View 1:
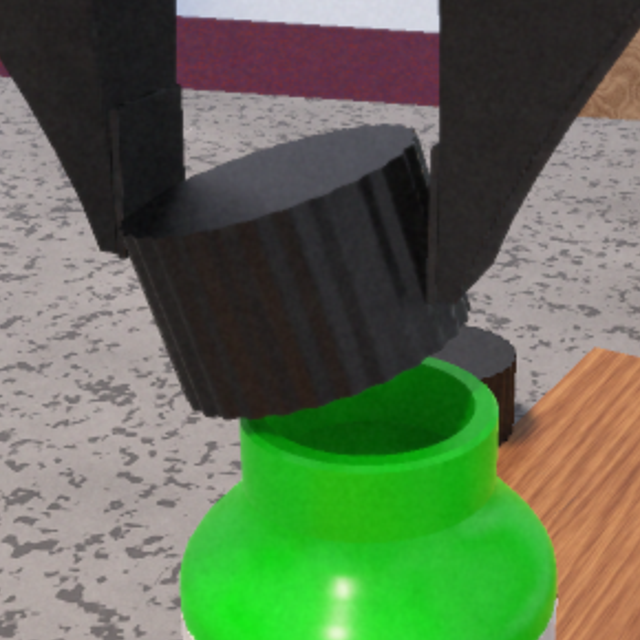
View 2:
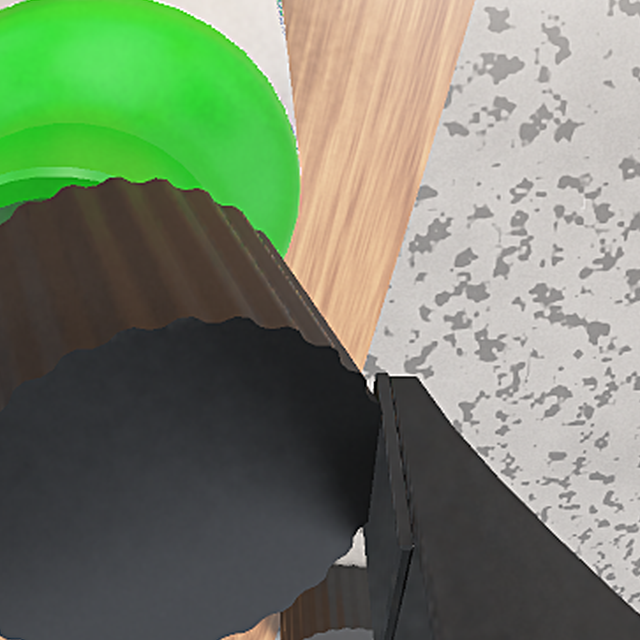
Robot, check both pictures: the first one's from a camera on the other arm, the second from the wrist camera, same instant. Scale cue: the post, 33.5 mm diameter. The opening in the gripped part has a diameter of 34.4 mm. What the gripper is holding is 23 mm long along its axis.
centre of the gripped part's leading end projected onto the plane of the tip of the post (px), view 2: (117, 311)
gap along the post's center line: 6.9 mm
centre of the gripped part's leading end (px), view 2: (110, 353)
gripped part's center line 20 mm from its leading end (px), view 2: (162, 487)
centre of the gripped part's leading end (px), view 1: (329, 348)
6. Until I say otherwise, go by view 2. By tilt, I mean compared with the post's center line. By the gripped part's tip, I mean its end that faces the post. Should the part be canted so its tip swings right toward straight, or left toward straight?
Right
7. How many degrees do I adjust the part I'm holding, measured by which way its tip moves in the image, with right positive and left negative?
16.9°
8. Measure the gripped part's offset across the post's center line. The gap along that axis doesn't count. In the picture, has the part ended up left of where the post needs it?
No
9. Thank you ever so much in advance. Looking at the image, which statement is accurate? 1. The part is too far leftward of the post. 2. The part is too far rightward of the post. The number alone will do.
2
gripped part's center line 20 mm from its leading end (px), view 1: (277, 203)
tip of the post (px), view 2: (64, 312)
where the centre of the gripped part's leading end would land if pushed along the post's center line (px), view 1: (330, 396)
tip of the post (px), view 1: (369, 403)
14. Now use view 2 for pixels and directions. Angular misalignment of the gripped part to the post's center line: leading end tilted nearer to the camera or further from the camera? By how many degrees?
further, 6.3°
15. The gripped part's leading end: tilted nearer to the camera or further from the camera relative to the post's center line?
further
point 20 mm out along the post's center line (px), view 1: (368, 259)
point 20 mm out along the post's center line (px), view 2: (35, 443)
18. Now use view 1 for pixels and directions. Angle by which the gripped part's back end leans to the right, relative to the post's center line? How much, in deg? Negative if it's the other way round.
-17.3
